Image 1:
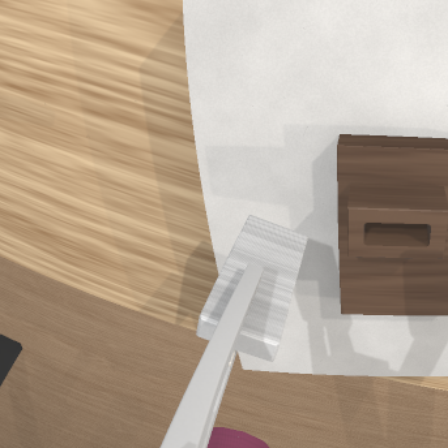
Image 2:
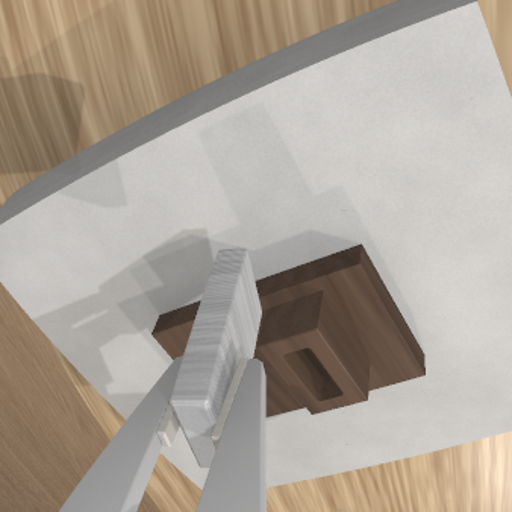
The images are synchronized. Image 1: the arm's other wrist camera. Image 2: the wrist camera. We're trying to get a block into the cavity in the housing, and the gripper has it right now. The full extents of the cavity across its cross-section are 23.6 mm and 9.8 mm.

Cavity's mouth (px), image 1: (397, 235)
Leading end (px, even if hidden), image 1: (276, 233)
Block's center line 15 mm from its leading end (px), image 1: (267, 257)
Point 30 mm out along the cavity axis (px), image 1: (399, 291)
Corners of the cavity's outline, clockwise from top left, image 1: (363, 222), (431, 224), (429, 246), (363, 245)
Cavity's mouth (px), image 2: (313, 375)
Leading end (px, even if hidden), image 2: (241, 280)
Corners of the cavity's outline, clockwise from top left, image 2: (281, 355), (309, 347), (344, 394), (318, 401)
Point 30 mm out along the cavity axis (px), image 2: (303, 453)
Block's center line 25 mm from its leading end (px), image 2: (224, 342)
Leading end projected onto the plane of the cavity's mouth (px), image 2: (242, 276)
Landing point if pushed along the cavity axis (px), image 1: (277, 230)

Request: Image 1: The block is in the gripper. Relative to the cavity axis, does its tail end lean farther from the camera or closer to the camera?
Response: Closer

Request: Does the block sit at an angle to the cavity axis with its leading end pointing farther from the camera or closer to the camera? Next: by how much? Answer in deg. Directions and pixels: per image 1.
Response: 3.7° farther

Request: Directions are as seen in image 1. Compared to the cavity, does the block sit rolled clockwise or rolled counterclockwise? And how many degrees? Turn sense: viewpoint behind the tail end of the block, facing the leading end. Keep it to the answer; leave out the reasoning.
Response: 20.2° clockwise

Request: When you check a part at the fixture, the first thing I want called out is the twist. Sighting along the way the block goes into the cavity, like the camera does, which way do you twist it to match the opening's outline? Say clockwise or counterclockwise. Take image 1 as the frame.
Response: counterclockwise

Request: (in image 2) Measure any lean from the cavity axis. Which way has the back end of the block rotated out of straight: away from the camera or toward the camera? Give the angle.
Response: Toward the camera, 3.2°

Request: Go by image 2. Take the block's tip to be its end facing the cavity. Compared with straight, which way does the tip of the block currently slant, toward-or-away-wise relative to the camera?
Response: Away from the camera

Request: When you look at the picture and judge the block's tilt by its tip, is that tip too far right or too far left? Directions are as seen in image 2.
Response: The tip is too far left.

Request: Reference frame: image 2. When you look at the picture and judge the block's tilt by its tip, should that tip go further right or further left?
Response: The tip should go further right.
